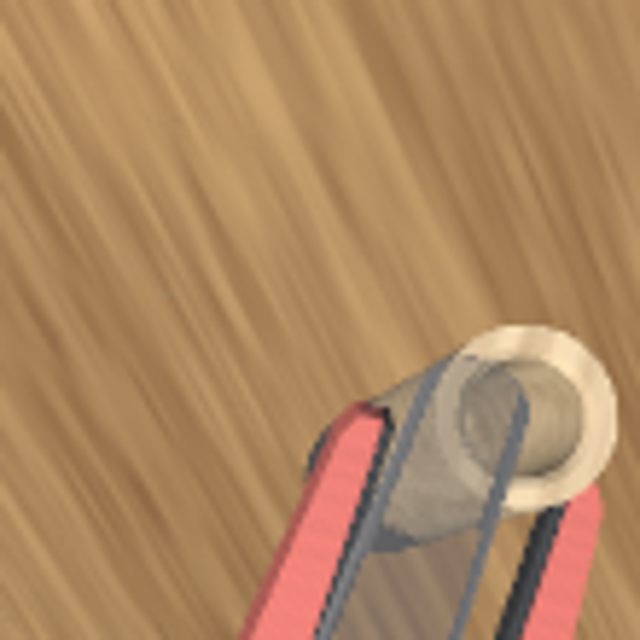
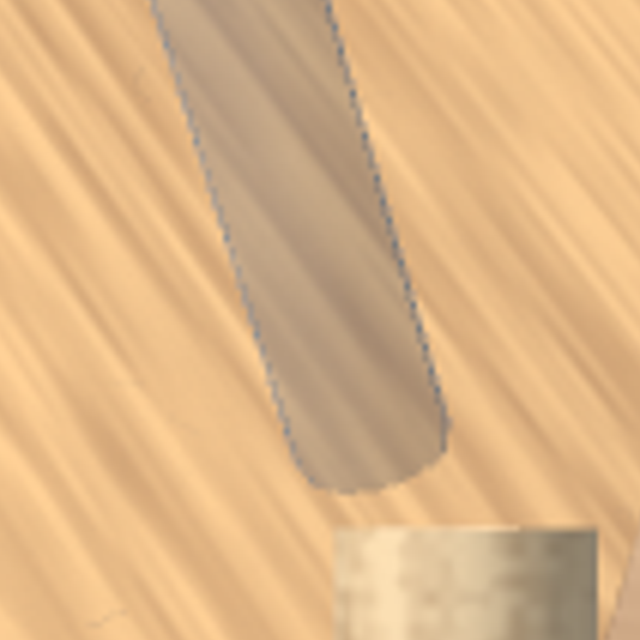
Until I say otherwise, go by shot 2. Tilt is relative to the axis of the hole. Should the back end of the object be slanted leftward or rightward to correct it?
It should be slanted rightward.
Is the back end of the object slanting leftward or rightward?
It slants leftward.
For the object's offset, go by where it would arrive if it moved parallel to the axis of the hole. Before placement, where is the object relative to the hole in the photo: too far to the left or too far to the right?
It's too far to the left.
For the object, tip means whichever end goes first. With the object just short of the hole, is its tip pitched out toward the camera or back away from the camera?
Back away from the camera
